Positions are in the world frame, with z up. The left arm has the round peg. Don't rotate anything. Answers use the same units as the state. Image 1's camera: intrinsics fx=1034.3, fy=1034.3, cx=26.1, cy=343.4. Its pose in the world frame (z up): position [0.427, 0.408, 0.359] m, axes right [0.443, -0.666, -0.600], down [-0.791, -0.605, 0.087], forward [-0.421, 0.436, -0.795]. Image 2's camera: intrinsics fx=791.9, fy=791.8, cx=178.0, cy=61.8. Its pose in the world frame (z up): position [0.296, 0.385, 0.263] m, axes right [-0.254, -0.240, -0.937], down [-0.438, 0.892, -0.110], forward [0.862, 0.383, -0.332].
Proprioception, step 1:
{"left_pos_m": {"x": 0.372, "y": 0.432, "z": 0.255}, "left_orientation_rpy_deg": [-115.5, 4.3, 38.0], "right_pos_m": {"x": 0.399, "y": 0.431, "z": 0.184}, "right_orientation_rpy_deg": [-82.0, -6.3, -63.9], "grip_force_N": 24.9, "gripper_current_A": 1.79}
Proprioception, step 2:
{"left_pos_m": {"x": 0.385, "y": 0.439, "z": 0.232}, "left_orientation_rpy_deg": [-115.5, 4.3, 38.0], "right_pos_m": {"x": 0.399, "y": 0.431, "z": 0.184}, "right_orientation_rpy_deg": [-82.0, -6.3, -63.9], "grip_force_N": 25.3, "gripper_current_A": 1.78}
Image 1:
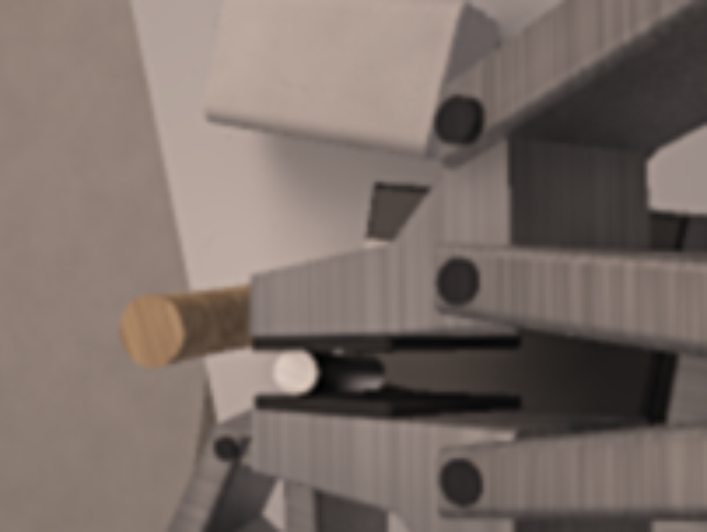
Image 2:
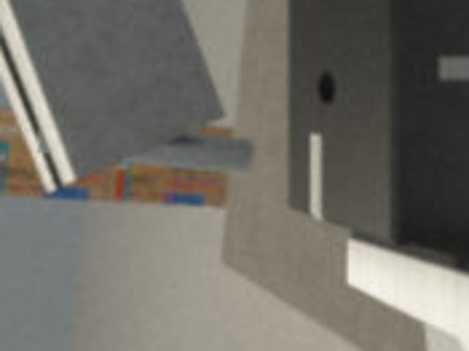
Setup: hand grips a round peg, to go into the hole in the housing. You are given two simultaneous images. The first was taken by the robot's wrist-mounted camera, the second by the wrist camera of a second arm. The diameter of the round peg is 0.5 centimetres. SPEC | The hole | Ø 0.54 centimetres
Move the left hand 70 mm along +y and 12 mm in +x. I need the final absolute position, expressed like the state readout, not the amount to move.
{"x": 0.397, "y": 0.509, "z": 0.232}

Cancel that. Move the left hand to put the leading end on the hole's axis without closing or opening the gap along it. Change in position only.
{"x": 0.015, "y": -0.003, "z": 0.001}
